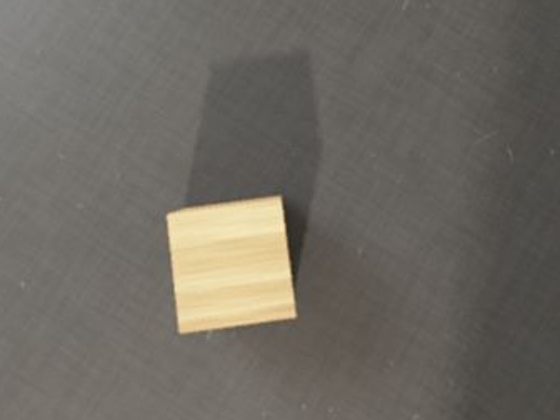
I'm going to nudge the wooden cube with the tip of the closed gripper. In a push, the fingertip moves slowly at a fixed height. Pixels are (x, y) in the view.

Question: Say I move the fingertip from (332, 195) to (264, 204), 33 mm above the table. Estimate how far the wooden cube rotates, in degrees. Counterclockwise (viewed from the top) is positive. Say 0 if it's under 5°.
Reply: 21

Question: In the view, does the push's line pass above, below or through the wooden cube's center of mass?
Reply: Above it

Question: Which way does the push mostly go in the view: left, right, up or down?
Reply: left
